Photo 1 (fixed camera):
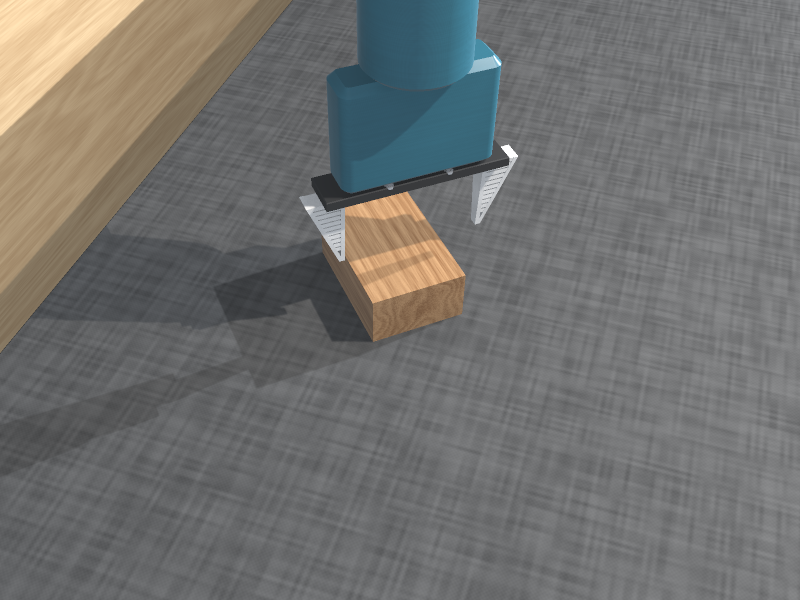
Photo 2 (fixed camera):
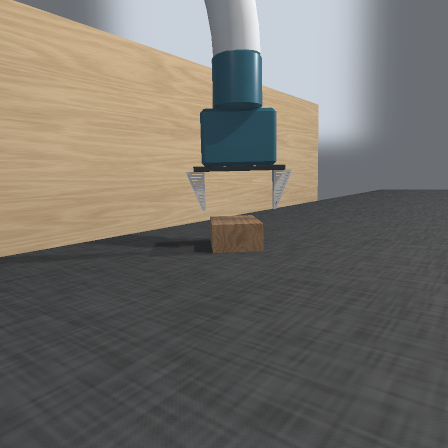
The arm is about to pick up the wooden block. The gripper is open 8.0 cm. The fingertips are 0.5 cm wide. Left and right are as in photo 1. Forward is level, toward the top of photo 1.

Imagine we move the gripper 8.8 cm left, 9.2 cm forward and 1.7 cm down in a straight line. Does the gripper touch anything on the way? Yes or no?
No
